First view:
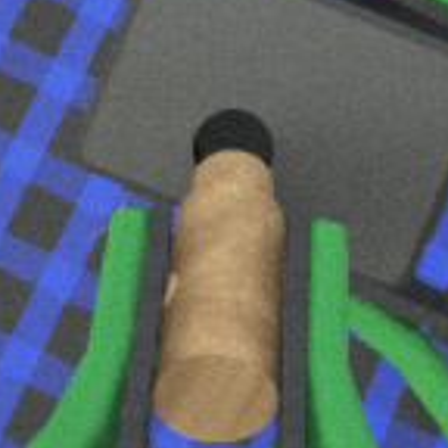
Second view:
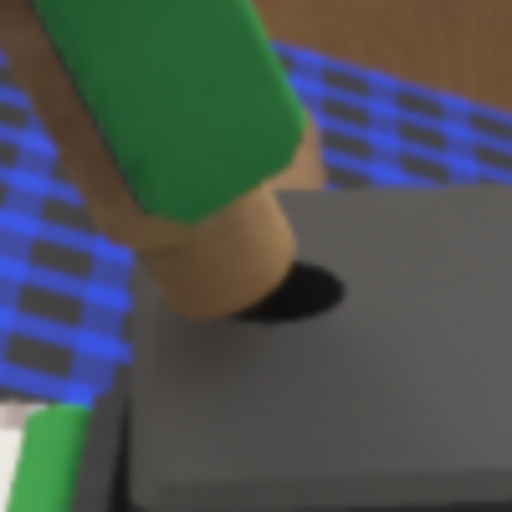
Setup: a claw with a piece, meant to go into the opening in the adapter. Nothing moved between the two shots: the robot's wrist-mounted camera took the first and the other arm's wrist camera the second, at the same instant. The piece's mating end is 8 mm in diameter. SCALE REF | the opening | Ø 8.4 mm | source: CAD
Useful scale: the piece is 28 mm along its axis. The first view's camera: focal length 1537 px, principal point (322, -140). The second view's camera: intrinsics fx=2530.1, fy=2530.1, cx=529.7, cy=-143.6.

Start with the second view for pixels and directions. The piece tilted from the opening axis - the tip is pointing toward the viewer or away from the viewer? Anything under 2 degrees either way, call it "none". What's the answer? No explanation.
away

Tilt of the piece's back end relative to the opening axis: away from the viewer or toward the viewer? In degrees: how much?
toward, 11 degrees

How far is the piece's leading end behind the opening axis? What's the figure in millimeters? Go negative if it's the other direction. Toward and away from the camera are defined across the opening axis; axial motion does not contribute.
-1.2

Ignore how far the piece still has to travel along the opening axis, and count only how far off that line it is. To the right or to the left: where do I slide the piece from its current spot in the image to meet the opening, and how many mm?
To the right, 2.3 mm
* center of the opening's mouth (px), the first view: (233, 149)
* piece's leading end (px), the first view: (233, 179)
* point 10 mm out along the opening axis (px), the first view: (227, 177)
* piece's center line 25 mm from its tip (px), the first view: (217, 374)
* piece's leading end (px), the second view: (231, 272)
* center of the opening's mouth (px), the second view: (272, 291)
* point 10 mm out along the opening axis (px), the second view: (273, 128)
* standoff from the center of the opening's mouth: 1.8 mm
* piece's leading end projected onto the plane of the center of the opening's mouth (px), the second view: (231, 301)
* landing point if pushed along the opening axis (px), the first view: (234, 174)
